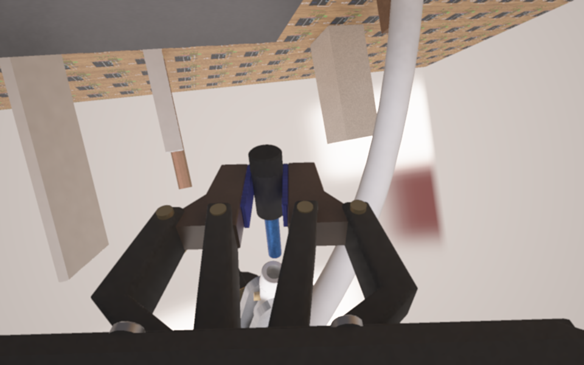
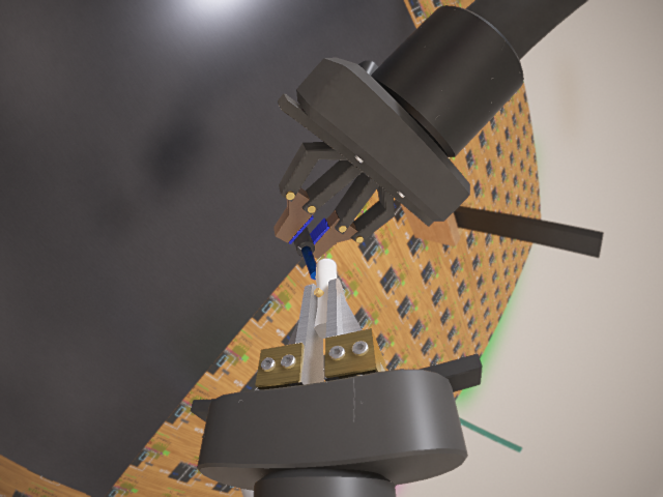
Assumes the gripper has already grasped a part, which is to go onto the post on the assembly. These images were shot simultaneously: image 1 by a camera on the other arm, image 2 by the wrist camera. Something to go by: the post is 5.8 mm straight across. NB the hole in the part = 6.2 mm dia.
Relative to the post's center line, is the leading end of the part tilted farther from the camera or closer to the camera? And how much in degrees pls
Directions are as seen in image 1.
Closer, 12 degrees
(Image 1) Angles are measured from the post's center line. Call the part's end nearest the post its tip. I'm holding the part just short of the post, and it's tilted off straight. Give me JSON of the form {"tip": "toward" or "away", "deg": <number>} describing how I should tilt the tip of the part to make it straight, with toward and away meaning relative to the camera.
{"tip": "away", "deg": 12}
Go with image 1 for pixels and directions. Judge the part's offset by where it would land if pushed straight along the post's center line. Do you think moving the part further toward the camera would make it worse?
Yes
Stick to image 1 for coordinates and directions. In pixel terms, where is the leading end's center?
[273, 271]
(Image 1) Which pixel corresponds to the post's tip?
[275, 253]
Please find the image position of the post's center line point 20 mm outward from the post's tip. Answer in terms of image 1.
[277, 282]
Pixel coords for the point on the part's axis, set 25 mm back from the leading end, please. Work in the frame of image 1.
[267, 297]
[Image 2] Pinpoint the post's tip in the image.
[315, 275]
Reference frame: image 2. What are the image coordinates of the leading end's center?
[326, 266]
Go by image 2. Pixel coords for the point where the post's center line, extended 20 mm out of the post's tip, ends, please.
[325, 302]
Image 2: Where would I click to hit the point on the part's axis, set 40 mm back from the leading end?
[325, 326]
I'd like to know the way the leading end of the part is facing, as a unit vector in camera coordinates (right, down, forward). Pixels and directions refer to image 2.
[-0.02, -0.59, 0.81]
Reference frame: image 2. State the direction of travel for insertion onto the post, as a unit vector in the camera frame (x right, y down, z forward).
[-0.29, -0.56, 0.78]
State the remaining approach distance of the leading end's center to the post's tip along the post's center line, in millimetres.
1.4 mm
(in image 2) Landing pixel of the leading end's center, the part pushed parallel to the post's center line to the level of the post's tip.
[325, 264]
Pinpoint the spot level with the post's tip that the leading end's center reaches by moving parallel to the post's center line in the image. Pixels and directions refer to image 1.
[273, 269]
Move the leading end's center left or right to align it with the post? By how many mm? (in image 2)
Left, 6.9 mm
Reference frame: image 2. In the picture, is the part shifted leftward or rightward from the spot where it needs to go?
It's shifted rightward.
